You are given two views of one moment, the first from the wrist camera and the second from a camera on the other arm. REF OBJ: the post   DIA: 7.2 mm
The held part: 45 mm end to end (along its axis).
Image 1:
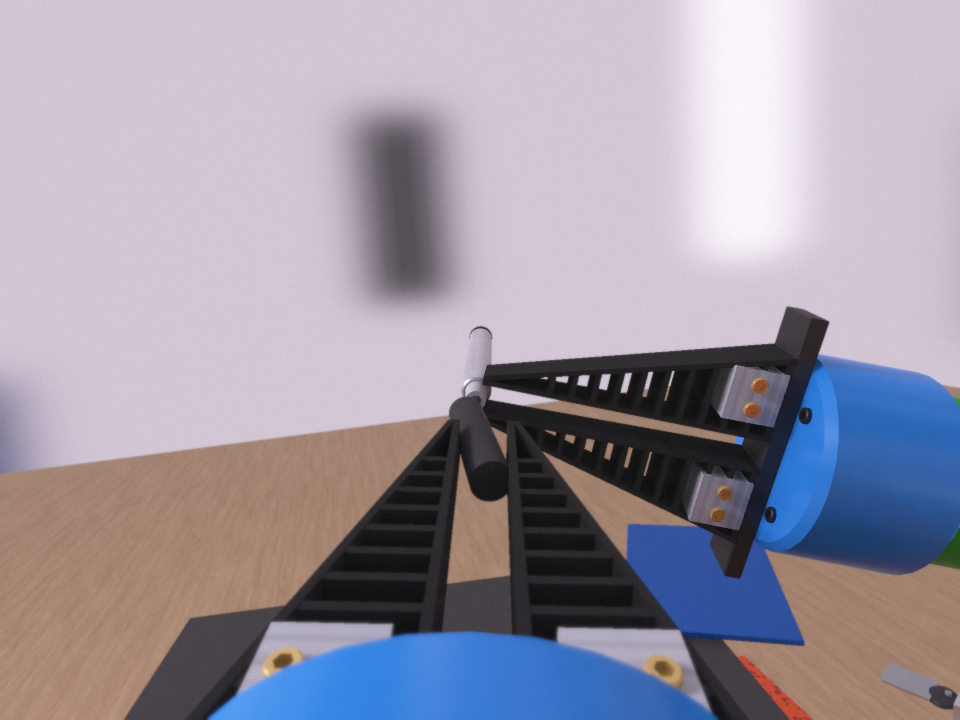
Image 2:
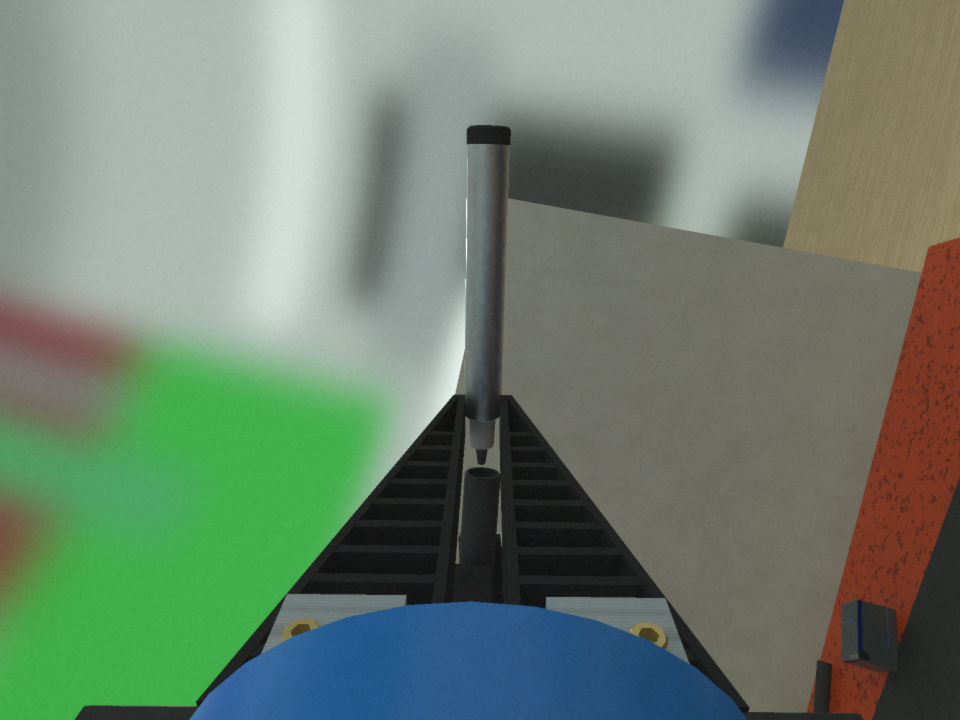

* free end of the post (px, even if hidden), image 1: [475, 407]
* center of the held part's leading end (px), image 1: [465, 412]
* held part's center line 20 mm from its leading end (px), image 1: [475, 438]
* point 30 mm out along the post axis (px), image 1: [471, 449]
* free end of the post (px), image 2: [481, 463]
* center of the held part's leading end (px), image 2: [482, 472]
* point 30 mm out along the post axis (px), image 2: [479, 555]
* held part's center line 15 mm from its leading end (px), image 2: [479, 523]
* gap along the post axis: 4.3 mm
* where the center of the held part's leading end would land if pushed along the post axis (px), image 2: [483, 458]
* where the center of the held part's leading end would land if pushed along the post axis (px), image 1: [466, 407]
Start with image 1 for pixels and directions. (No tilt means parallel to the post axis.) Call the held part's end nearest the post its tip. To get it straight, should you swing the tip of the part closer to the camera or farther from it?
closer
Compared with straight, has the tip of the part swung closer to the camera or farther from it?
farther
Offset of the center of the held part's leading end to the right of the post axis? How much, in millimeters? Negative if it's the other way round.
-2.7
